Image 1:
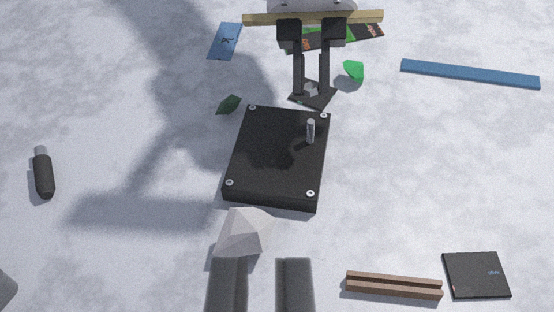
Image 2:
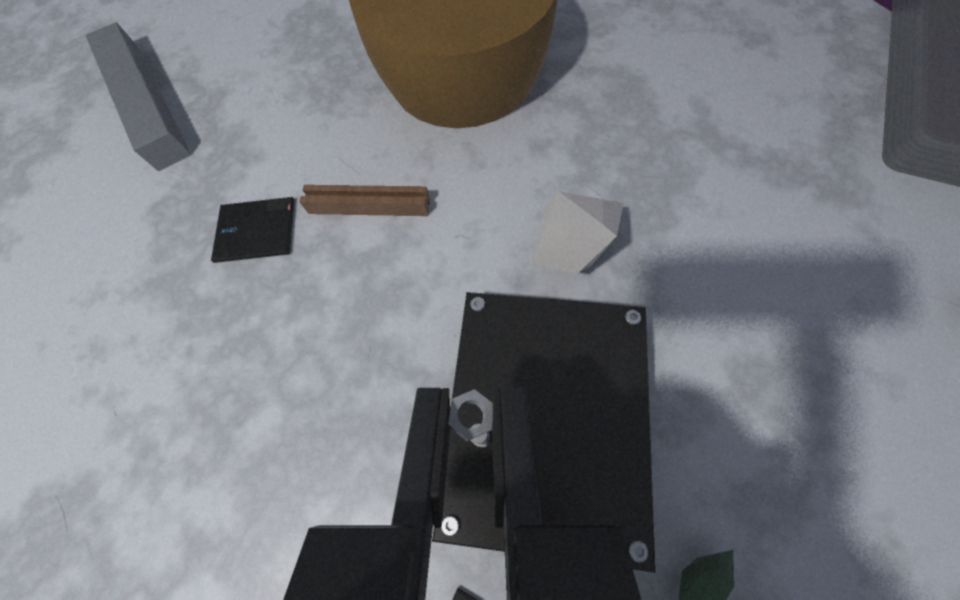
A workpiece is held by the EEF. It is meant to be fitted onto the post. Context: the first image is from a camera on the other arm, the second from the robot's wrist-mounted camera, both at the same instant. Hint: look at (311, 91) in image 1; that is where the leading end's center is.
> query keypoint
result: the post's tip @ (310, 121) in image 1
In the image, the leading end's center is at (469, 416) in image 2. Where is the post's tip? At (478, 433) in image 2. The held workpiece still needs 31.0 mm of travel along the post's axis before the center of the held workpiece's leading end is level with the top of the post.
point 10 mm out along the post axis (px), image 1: (311, 111)
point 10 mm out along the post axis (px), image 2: (475, 430)
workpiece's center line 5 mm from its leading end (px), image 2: (471, 414)
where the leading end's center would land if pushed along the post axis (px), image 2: (478, 428)
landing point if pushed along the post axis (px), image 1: (310, 122)

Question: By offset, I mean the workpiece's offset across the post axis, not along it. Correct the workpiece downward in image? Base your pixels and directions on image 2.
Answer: Yes

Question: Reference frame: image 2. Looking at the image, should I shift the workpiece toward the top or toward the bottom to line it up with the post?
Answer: Shift it toward the bottom of the image.

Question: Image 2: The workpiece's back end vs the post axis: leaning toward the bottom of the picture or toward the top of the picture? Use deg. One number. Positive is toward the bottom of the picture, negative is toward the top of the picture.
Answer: 0

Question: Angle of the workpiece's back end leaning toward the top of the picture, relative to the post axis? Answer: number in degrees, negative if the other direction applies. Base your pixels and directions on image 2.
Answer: 0

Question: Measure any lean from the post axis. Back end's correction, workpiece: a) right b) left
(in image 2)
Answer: b

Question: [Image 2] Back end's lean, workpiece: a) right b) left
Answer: a

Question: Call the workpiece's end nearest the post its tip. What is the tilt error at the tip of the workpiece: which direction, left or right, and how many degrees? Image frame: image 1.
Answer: Right, 8°
